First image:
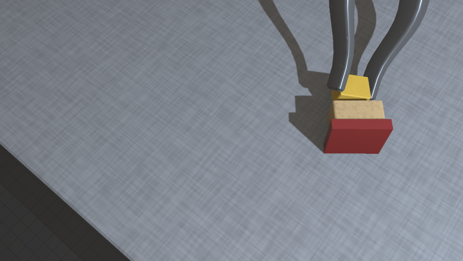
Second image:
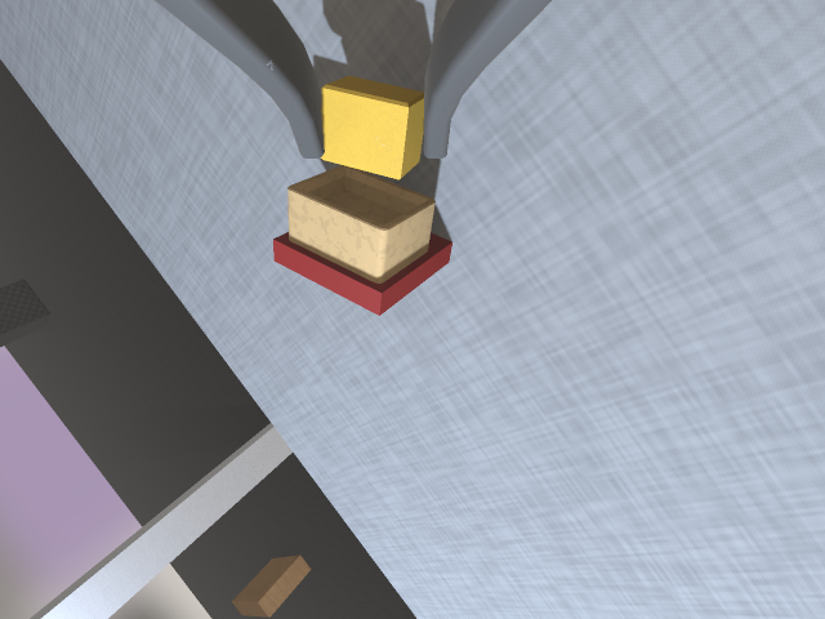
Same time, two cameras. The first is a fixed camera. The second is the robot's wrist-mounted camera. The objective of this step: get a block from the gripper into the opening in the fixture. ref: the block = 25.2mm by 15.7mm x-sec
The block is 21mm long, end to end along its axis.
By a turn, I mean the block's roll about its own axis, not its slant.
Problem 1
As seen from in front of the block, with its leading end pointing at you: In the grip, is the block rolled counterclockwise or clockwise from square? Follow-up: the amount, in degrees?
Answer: Counterclockwise, 20 degrees
